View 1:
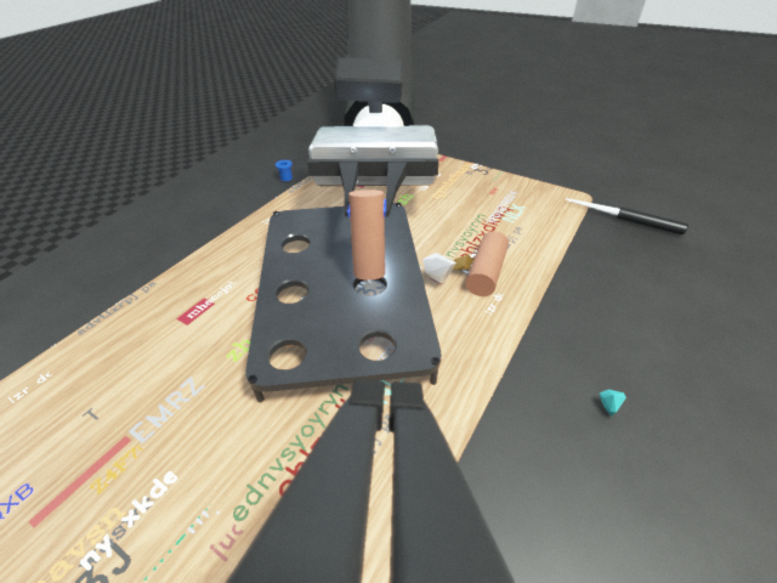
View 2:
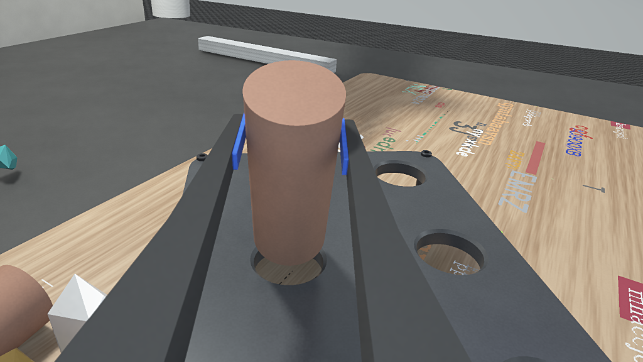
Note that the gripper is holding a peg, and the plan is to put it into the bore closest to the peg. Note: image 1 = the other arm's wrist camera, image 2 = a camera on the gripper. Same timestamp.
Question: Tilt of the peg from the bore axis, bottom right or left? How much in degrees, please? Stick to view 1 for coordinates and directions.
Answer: 0.9° left
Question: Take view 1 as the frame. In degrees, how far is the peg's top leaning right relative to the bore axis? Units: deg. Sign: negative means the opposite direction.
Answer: +0.9
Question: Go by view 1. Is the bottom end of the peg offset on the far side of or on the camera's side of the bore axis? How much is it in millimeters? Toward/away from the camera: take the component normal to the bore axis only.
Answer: 0.0 mm
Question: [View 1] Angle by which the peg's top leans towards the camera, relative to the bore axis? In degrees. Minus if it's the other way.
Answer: -20.1
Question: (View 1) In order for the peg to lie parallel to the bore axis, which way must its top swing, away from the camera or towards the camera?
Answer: Towards
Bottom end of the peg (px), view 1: (369, 273)
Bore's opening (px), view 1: (370, 284)
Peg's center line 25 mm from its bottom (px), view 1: (368, 242)
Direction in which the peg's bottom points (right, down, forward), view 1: [0.02, 0.91, 0.40]
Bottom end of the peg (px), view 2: (289, 233)
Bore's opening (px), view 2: (288, 258)
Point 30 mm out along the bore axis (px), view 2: (290, 184)
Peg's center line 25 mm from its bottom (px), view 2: (291, 187)
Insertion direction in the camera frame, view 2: [-0.05, 0.87, 0.48]
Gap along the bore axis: 10.6 mm
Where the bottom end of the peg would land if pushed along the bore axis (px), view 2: (288, 258)
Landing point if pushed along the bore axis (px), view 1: (370, 284)
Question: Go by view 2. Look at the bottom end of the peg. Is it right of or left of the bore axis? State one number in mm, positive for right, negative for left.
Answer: 0.0
